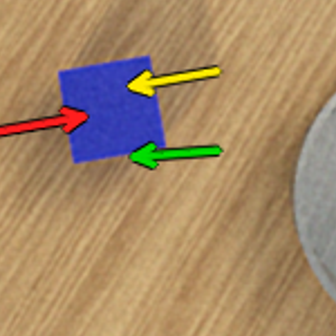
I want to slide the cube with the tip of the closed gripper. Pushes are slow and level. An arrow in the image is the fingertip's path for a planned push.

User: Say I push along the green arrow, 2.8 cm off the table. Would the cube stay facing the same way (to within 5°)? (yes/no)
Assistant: no
